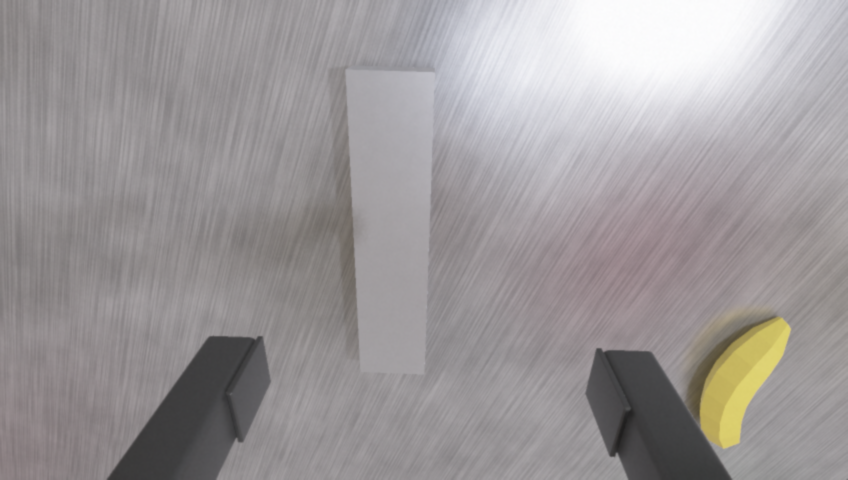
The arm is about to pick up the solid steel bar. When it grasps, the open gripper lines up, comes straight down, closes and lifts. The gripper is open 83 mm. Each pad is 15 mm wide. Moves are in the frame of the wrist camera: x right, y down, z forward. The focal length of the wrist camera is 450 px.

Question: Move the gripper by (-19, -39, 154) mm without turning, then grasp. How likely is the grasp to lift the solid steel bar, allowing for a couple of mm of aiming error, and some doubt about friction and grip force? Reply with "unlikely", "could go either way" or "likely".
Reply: could go either way

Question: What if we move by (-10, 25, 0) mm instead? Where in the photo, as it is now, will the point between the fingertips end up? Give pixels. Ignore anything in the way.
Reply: (388, 462)

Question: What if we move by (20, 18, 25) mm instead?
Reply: (489, 399)
